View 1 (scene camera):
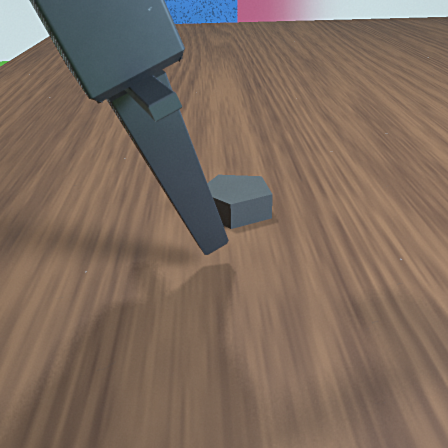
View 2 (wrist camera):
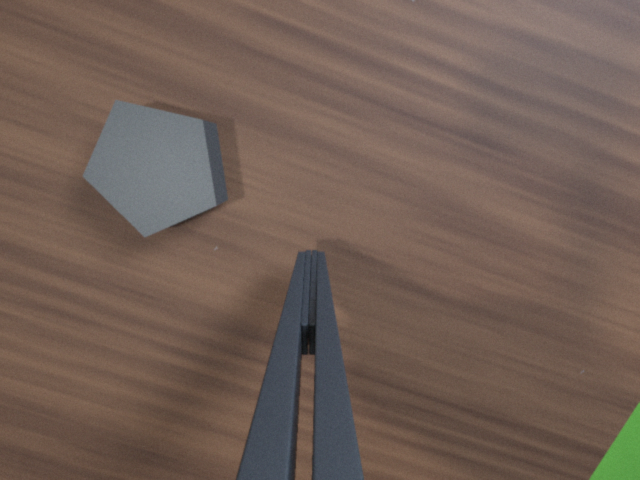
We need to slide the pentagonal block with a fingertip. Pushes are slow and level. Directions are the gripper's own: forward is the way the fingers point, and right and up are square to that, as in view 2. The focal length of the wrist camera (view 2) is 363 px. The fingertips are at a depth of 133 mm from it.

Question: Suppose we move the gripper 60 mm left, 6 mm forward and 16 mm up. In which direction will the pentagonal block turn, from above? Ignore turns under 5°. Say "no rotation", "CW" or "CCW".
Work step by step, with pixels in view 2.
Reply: The push goes from [311, 264] to [144, 216].
In view 2, it goes mostly left.
The center of mass is at [162, 168].
The push's line passes below the center of mass.
Pushing left, below the center of mass, turns it clockwise.
Answer: CW

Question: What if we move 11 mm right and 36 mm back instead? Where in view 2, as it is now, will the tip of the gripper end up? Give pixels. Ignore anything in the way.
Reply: [345, 344]

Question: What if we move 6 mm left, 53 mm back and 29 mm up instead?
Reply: [275, 320]
